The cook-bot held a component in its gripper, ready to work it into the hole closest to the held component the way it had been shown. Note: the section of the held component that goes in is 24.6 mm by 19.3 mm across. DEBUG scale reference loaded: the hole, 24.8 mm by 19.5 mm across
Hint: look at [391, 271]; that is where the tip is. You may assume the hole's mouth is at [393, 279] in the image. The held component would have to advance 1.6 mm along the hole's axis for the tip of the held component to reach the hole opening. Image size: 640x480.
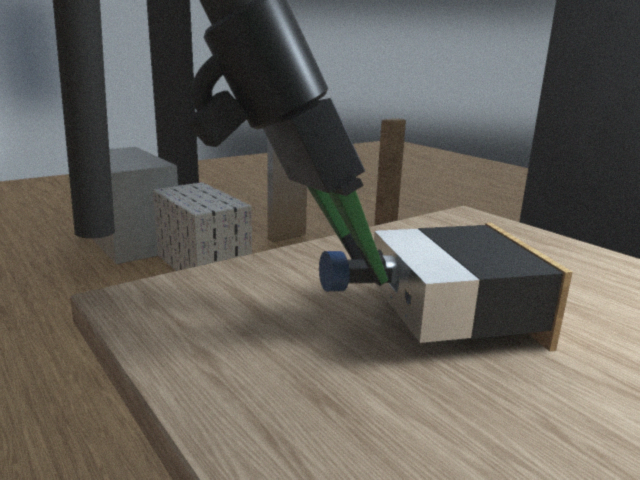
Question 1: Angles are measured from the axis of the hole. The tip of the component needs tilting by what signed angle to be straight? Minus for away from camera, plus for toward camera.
+4°
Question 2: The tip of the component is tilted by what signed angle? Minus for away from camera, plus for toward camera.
-4°
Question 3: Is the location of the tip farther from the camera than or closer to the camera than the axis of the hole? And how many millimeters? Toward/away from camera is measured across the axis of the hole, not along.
Unclear from this view: probably between 10.0 mm closer and 0.0 mm. I'd look again from closer, or from another side.
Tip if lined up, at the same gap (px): [391, 279]
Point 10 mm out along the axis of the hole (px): [381, 280]
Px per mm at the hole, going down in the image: 1.3
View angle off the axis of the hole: 70°
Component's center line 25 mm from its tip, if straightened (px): [361, 273]
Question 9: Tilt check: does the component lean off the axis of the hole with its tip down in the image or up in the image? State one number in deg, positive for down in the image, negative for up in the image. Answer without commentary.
3
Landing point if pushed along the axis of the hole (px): [393, 270]
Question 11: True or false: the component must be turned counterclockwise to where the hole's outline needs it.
False
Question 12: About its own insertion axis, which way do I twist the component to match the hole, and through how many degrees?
Clockwise, through 9 degrees.
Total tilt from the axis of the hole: 5°
